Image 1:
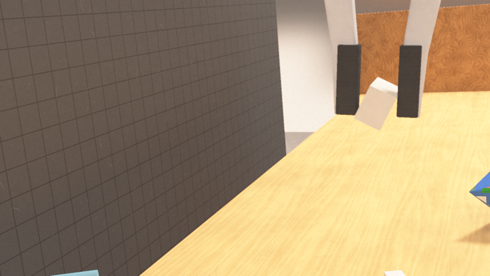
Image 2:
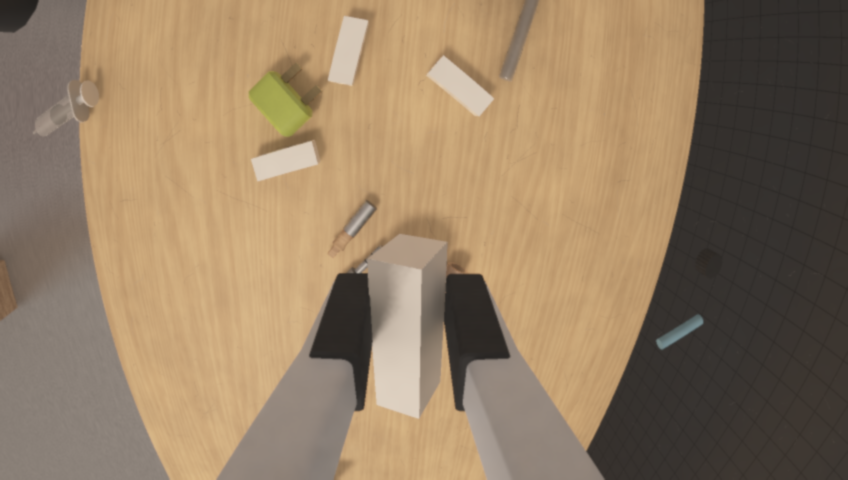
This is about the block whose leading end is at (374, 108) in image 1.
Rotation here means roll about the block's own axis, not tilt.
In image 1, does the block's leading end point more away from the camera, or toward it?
Toward

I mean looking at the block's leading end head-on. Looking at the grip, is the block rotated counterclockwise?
No
